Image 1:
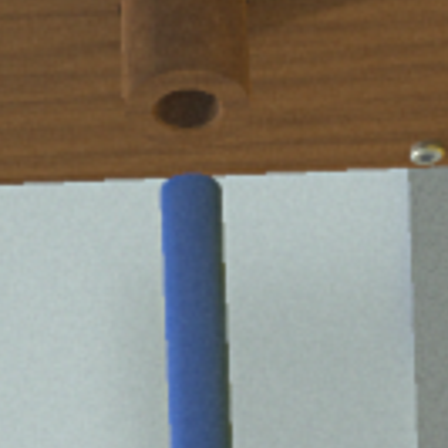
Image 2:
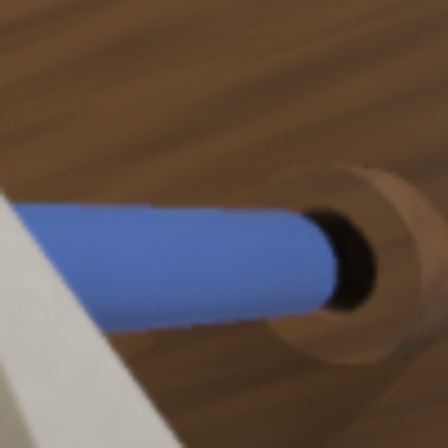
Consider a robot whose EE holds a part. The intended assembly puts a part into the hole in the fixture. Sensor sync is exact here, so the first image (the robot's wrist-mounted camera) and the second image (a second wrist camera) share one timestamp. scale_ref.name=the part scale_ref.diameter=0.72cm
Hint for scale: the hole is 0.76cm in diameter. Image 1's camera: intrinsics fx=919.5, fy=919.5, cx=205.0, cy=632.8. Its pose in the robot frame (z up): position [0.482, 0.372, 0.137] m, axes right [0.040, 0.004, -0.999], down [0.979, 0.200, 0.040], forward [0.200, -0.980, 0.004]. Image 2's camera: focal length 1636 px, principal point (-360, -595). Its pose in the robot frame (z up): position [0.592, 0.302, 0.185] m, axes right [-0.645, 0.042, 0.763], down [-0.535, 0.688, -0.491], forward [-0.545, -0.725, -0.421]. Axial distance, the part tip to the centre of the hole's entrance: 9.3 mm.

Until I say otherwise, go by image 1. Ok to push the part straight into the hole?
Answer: Yes. It's lined up and straight, so push it straight in.
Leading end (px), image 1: (190, 190)
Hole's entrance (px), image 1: (187, 111)
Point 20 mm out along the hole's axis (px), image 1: (194, 280)
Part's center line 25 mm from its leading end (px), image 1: (199, 402)
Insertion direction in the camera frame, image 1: [-0.04, -1.00, 0.04]
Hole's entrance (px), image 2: (326, 261)
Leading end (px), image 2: (288, 262)
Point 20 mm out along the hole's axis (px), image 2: (239, 263)
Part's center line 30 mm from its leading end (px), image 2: (133, 267)
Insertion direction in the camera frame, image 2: [0.62, 0.36, 0.70]
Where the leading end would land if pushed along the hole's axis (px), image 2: (326, 261)
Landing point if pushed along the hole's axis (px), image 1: (187, 111)
